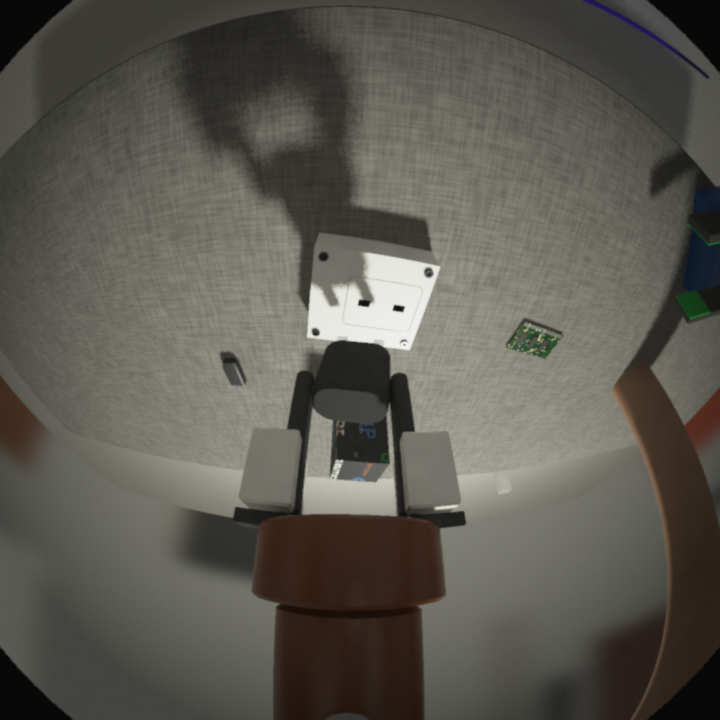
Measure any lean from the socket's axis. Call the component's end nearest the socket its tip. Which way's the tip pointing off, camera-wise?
Away from the camera.
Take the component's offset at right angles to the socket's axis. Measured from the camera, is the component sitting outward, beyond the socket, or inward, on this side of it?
Outward
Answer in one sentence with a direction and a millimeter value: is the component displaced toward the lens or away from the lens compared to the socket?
It is displaced 13.1 mm away from the lens.
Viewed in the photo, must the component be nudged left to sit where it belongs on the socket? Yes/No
No
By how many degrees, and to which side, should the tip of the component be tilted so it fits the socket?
5° to the left
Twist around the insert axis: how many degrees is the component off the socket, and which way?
8°, counterclockwise
